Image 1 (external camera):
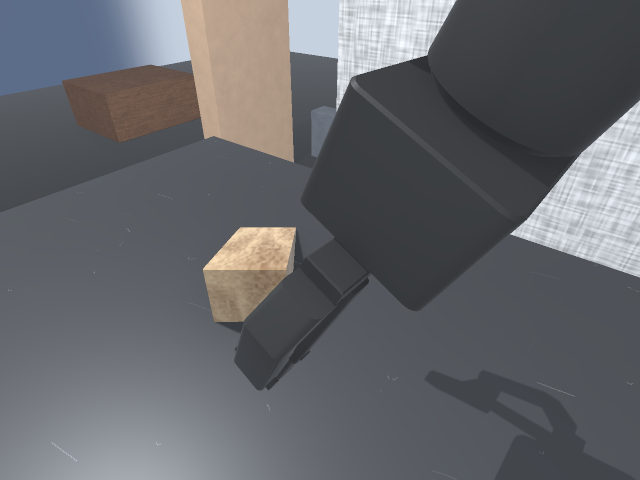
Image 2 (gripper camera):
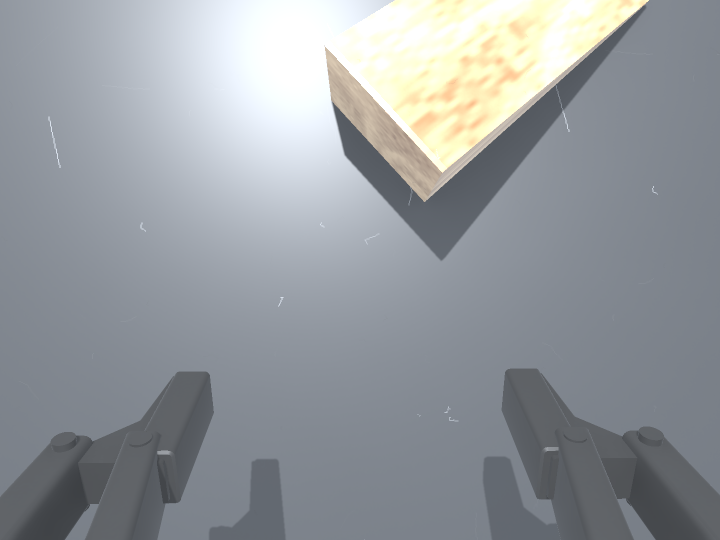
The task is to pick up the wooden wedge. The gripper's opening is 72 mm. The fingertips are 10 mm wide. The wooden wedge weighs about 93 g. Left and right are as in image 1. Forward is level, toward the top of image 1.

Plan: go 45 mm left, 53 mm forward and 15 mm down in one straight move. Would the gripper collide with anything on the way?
No.
